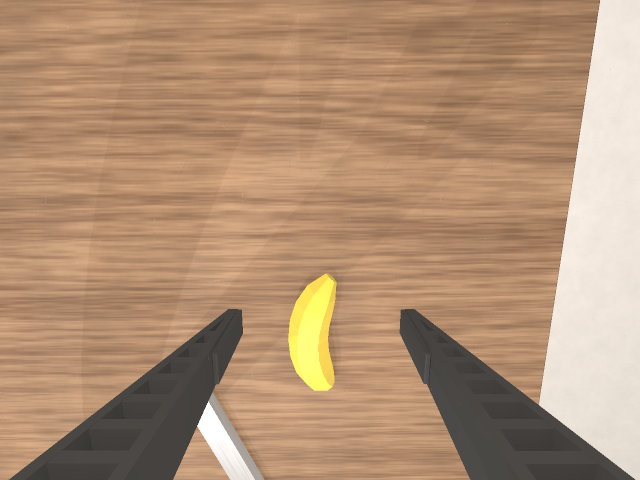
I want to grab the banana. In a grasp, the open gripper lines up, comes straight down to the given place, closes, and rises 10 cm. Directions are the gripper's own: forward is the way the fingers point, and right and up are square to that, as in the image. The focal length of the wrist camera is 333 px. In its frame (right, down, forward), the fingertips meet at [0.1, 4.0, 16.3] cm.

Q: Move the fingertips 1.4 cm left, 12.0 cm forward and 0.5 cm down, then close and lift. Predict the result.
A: The fingers miss it, and close on air.
